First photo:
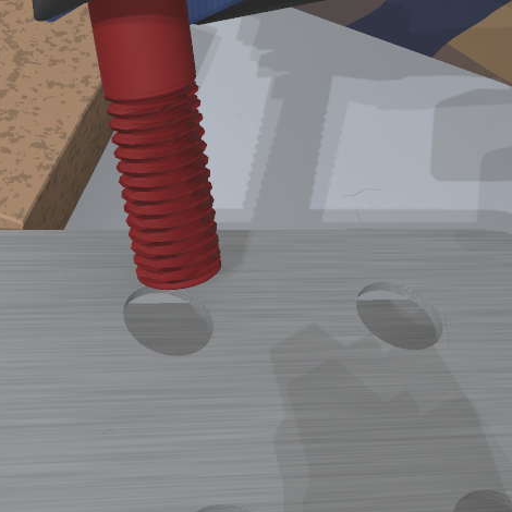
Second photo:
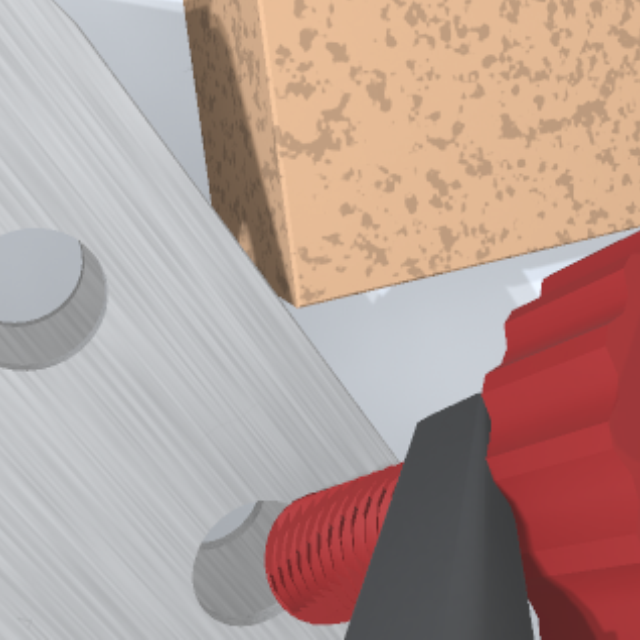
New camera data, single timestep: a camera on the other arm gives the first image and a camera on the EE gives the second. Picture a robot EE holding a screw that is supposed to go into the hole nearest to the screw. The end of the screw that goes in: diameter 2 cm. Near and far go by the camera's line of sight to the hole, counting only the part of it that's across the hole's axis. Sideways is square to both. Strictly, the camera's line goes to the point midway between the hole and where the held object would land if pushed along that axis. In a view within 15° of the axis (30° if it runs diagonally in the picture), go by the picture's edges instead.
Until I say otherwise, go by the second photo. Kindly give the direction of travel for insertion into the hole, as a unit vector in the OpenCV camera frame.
[-0.45, -0.06, 0.89]
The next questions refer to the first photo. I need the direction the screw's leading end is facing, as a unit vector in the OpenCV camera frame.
[0.21, 0.87, 0.44]
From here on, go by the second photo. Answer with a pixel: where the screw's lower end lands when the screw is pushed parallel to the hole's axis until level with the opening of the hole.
[302, 538]
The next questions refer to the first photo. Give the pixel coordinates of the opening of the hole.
[168, 319]
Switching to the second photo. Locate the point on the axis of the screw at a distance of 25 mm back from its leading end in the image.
[401, 538]
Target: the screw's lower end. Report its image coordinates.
[317, 557]
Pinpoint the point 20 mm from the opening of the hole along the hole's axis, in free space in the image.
[295, 624]
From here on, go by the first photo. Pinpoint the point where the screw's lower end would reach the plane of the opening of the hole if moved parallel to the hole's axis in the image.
[171, 292]
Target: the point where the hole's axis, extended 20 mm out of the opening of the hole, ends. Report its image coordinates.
[190, 260]
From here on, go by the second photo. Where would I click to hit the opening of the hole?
[256, 563]
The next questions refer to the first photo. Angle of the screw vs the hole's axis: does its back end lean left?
yes
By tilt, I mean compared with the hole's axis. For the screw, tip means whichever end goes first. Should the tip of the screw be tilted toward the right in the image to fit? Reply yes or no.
no
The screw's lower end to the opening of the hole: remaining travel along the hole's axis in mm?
7 mm
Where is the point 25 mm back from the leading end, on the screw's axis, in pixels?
[163, 168]
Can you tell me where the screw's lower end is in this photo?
[179, 271]
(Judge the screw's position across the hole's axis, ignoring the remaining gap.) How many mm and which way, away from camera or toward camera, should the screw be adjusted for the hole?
8 mm toward the camera.
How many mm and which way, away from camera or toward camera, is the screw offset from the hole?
8 mm away from the camera.
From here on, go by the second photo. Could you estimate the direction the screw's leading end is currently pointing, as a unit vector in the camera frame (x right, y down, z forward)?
[-0.57, 0.41, 0.71]
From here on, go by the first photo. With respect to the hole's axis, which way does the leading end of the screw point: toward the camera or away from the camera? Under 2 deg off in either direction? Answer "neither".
toward
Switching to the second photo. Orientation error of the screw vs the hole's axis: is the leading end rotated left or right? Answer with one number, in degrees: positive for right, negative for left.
-24
